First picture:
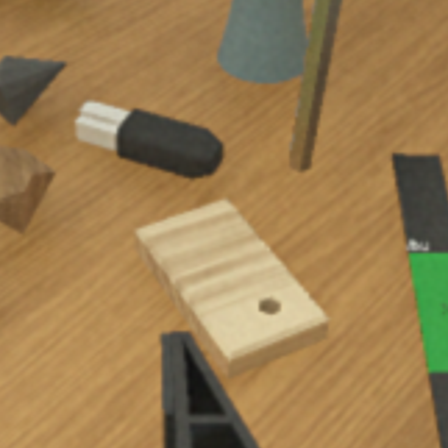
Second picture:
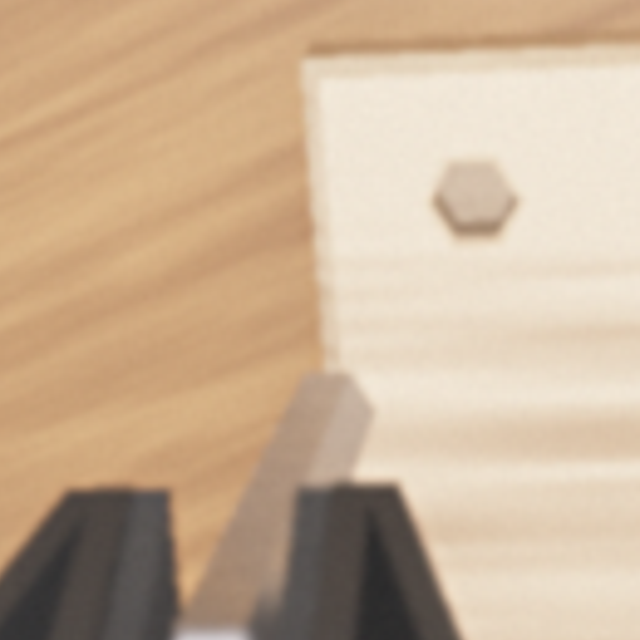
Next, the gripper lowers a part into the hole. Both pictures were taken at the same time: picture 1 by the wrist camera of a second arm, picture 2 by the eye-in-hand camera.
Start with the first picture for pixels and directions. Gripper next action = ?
Tilt the part's rear end 2 degrees left and 5 degrees farther from the camera, pivoting on its tip. Shift the part 3 mm left and 8 mm closer to the camera. Then push it straight in.
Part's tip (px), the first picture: [299, 164]
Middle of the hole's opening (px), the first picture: [270, 305]
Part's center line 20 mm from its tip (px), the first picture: [311, 94]
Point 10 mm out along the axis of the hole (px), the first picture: [273, 277]
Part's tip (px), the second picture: [330, 410]
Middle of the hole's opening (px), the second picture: [473, 202]
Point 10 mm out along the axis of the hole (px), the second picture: [466, 231]
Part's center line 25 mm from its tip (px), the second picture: [297, 488]
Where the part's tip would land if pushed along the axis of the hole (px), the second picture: [378, 267]
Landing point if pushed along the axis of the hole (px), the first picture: [284, 285]
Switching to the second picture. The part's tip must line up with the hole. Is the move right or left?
Right
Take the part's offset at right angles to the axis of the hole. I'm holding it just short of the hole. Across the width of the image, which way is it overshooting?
To the left.
